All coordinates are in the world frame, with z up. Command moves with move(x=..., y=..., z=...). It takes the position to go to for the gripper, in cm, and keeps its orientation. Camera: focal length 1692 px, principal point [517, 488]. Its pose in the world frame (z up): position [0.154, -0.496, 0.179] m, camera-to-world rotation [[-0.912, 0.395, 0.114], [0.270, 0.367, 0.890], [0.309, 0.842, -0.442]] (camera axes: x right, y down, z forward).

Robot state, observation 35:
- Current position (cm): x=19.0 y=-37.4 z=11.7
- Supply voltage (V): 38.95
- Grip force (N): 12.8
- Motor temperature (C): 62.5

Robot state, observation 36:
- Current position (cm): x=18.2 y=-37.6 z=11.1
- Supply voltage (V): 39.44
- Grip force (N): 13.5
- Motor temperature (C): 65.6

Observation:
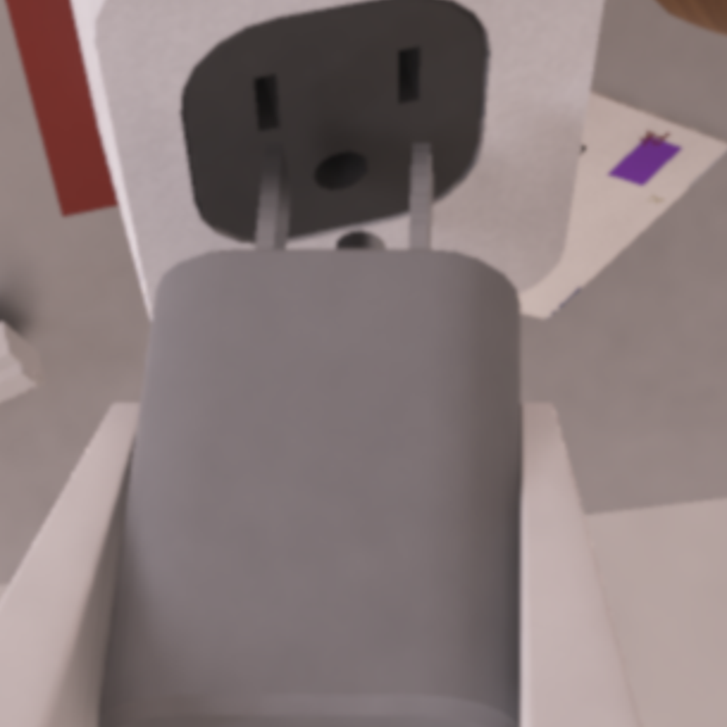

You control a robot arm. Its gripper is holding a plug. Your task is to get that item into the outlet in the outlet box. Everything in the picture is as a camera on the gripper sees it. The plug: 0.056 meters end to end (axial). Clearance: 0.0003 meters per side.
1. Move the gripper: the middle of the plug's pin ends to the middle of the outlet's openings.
move(x=18.0, y=-38.0, z=10.6)
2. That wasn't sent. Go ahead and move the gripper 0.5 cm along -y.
move(x=18.2, y=-38.1, z=11.1)
